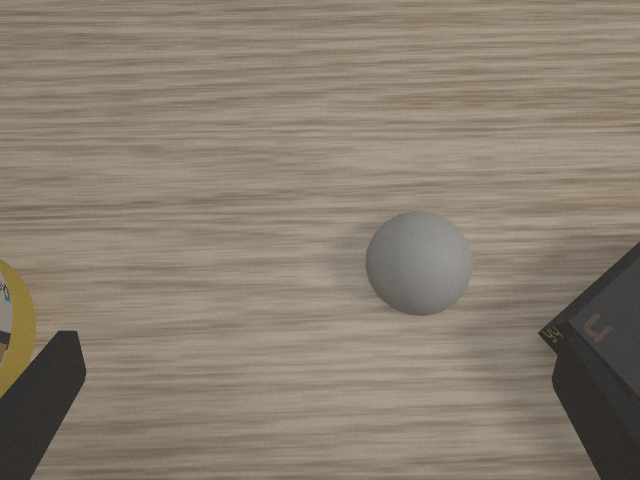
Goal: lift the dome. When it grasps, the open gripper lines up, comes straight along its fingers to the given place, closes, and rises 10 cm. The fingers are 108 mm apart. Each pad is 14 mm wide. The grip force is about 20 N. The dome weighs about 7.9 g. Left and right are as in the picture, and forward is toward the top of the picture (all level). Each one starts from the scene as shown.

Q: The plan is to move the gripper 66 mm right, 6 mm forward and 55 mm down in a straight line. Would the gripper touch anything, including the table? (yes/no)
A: yes

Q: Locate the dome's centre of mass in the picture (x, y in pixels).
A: (421, 258)

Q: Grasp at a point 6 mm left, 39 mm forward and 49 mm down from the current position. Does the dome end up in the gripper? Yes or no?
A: No
